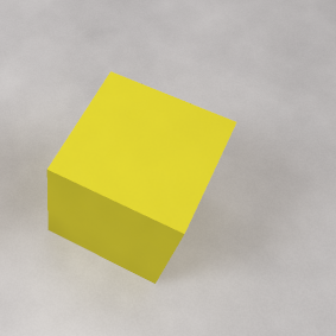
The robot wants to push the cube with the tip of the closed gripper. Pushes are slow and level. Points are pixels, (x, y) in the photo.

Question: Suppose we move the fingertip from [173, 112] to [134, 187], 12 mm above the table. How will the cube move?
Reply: It slides along with almost no turn.
